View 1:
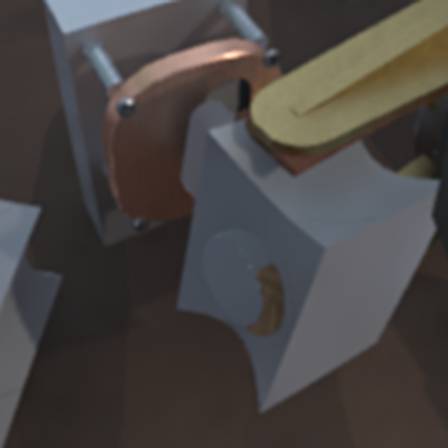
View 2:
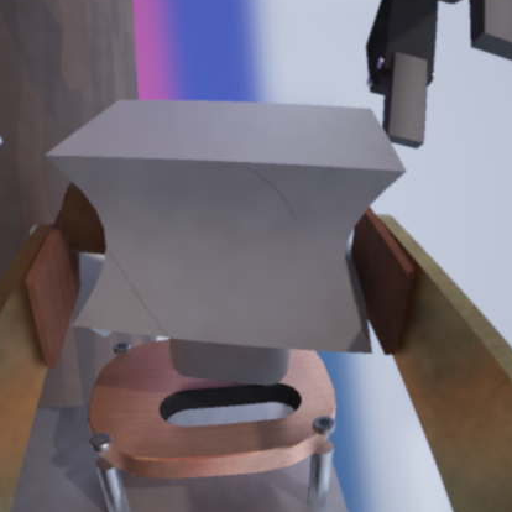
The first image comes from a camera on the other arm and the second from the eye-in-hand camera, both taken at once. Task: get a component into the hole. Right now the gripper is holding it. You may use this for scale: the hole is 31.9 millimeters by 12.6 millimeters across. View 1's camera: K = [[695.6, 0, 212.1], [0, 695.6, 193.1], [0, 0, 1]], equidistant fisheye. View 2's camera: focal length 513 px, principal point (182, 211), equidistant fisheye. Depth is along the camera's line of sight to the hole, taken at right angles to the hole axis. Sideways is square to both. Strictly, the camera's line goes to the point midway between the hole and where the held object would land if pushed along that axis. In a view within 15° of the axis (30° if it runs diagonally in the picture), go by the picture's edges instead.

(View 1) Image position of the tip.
(200, 144)
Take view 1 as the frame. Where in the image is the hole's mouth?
(226, 124)
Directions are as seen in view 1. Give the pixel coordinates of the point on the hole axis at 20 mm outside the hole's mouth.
(263, 177)
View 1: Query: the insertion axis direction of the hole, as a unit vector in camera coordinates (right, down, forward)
[-0.44, -0.72, 0.54]
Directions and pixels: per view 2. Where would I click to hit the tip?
(228, 368)
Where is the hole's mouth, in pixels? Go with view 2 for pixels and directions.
(230, 403)
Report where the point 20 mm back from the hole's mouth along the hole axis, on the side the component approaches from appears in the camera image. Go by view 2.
(225, 330)
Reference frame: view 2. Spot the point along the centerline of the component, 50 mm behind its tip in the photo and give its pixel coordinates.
(232, 176)
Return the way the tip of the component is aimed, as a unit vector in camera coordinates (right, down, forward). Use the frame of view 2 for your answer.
[0.03, 0.90, 0.43]
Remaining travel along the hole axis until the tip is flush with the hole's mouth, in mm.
4 mm
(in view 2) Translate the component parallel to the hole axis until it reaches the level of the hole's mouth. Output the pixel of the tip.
(229, 380)
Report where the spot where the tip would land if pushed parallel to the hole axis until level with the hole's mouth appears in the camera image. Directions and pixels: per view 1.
(194, 135)
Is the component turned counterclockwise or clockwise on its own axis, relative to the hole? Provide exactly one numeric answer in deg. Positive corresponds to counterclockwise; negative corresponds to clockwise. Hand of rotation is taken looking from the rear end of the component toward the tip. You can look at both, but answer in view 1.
-12
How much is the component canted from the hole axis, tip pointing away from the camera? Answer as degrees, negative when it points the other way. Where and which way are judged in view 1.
0
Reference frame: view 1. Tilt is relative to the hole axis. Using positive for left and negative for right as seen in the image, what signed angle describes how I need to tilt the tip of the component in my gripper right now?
-9°
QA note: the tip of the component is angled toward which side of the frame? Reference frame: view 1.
Left
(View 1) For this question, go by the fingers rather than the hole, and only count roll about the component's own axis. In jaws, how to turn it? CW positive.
-12°
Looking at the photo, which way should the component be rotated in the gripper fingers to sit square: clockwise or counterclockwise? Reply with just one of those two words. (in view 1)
counterclockwise
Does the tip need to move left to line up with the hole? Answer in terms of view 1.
No
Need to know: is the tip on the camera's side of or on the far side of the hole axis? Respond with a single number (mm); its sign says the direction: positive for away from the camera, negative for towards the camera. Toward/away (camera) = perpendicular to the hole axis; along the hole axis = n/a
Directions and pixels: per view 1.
-4
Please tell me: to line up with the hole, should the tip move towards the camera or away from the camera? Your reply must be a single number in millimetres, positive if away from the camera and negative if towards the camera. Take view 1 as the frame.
+4
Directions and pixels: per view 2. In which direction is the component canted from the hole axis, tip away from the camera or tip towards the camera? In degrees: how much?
Away, 9°
